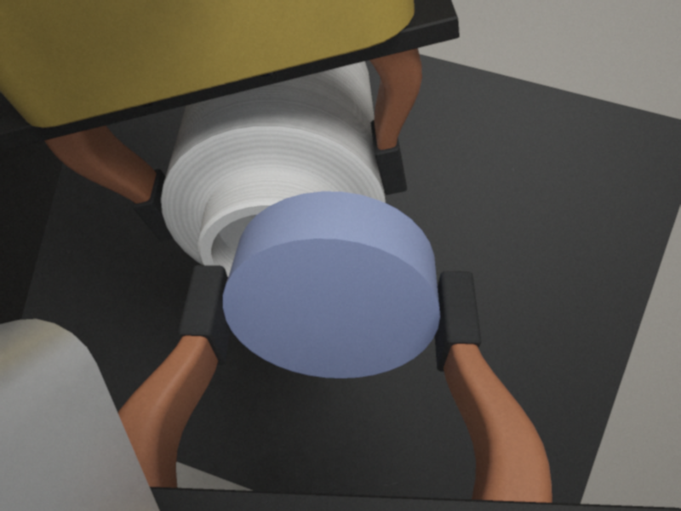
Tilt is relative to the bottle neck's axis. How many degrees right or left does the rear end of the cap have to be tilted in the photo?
5.9° right.
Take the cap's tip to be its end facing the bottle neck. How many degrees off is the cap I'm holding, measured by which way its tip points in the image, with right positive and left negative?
5.9°
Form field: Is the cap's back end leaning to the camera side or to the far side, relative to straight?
The back end leans 4.4° to the camera side.
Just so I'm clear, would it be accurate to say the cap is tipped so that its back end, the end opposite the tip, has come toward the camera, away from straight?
Yes
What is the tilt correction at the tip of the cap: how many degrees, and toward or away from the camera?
4.4° toward the camera
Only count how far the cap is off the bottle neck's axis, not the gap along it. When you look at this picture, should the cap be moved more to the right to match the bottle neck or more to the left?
left
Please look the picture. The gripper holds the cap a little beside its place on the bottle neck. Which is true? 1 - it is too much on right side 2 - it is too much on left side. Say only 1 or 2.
1
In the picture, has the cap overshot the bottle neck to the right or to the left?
It has overshot to the right.
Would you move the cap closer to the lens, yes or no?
No
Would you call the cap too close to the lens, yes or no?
Yes
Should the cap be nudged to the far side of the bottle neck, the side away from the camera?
Yes
